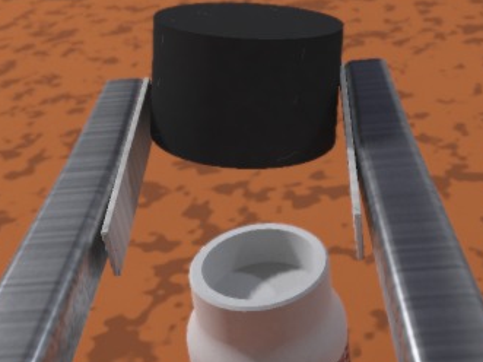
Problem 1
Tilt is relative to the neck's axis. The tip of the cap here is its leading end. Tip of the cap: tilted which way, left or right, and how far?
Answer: 9° to the left
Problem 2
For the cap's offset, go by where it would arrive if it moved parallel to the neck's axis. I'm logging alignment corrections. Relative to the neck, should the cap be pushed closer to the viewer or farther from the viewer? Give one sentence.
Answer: It should be pushed farther from the viewer.
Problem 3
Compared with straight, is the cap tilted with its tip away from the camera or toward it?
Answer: It's tilted with its tip toward the camera.
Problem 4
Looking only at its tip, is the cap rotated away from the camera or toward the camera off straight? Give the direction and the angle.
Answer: Toward the camera, 6°
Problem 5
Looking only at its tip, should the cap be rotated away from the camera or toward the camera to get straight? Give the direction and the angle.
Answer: Away from the camera, 6°
